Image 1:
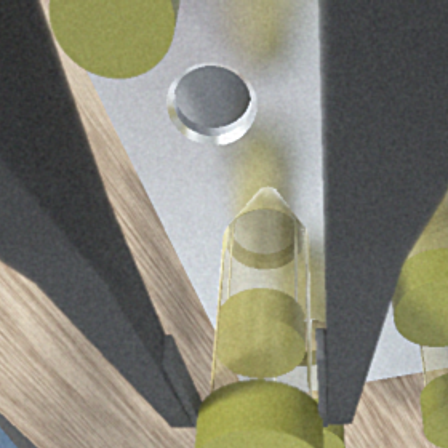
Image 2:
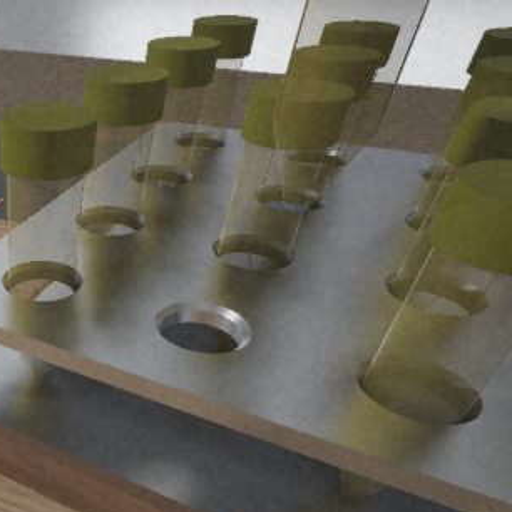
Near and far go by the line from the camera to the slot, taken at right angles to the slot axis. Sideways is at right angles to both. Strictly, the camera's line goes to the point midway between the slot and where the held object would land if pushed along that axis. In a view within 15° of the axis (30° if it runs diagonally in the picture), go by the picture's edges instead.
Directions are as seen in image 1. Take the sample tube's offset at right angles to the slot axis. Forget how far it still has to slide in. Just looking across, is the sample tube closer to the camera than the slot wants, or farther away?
farther away

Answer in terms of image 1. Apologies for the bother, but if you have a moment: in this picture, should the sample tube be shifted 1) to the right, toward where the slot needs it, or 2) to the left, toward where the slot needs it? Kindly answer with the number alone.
2

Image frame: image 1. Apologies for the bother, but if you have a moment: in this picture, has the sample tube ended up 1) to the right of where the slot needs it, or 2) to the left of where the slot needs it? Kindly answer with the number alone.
1
